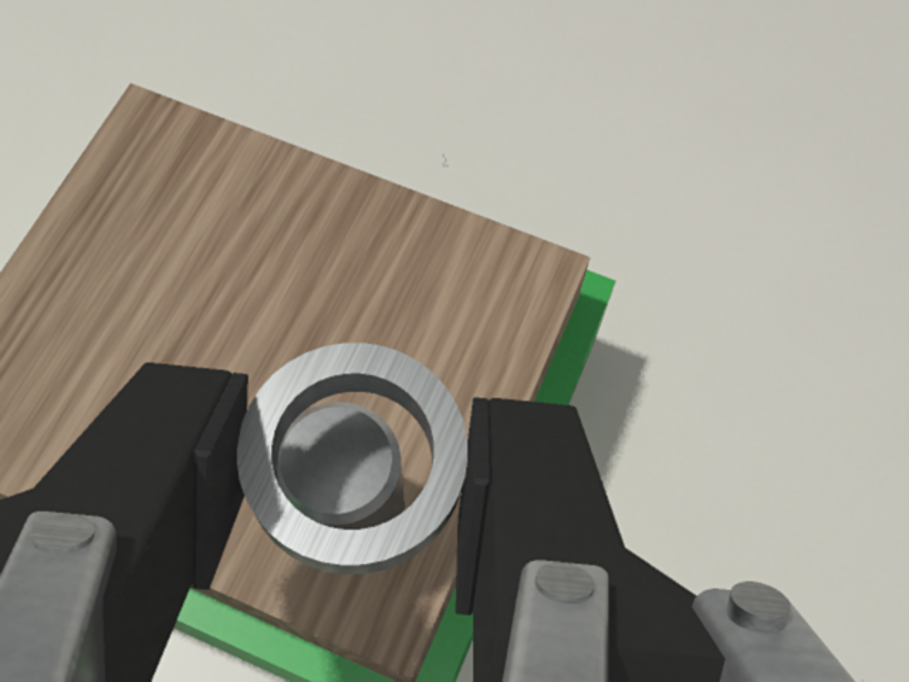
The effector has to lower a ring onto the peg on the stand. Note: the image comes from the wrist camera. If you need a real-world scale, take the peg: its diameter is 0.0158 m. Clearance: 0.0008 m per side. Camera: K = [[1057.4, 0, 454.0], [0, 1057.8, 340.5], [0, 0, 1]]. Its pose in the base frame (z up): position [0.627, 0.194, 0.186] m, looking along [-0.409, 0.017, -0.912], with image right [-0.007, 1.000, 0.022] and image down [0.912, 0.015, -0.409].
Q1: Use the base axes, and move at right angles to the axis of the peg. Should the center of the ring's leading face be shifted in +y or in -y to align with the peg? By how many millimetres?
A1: -y, 3.0 mm
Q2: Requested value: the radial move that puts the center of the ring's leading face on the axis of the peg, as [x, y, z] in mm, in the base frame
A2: [-3.5, -3.0, 0.0]
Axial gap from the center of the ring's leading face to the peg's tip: 9.1 mm
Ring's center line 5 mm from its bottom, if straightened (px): (352,450)
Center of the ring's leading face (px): (354,464)
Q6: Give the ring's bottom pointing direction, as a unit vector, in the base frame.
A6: [-0.04, -0.03, -1.00]
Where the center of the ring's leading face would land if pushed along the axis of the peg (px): (359,487)
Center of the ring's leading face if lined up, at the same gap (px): (329,434)
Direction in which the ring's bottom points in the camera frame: [-0.06, 0.37, 0.93]
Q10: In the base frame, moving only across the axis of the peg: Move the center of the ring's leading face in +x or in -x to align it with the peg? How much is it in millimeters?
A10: -x, 3.5 mm
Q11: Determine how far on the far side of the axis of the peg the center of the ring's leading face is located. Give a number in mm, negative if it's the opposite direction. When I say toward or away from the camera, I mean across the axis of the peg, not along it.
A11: -4.2
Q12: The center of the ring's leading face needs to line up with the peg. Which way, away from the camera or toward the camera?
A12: Away
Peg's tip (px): (336,459)
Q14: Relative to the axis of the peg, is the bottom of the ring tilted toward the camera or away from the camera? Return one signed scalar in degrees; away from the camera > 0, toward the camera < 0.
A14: 3
